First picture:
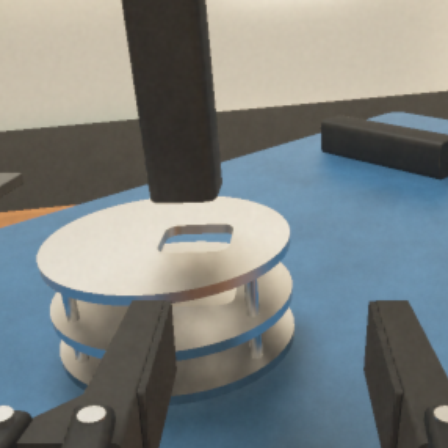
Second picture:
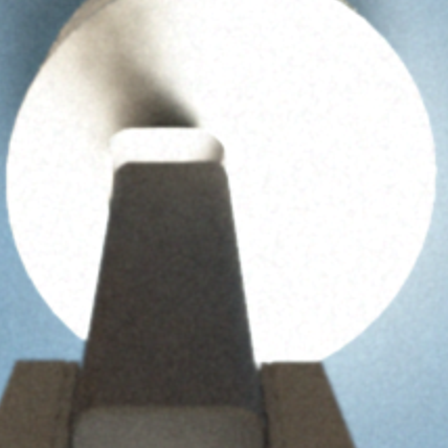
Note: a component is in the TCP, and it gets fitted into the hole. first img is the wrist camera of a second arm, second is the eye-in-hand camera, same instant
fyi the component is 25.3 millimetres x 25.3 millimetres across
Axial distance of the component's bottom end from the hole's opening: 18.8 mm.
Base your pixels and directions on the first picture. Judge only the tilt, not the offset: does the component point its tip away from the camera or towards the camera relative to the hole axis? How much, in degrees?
0°
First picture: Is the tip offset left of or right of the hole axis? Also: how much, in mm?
1.2 mm left
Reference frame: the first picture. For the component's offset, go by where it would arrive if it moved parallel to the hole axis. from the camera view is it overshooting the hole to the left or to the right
to the left
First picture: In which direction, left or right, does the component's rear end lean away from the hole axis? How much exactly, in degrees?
0°
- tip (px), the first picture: (187, 192)
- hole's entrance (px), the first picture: (196, 237)
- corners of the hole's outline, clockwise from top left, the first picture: (167, 225), (235, 223), (228, 251), (154, 253)
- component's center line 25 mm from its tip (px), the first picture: (179, 126)
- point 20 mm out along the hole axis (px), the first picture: (190, 189)
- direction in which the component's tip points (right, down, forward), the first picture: [0.05, 0.87, 0.49]
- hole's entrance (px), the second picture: (166, 190)
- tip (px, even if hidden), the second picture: (171, 215)
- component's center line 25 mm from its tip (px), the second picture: (171, 257)
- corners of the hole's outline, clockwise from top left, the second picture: (104, 130), (228, 130), (225, 247), (107, 247)
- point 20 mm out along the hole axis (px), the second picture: (165, 218)
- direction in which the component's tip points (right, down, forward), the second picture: [0.01, -0.47, 0.88]
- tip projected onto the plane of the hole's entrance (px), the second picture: (171, 189)
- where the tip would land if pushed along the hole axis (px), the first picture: (193, 238)
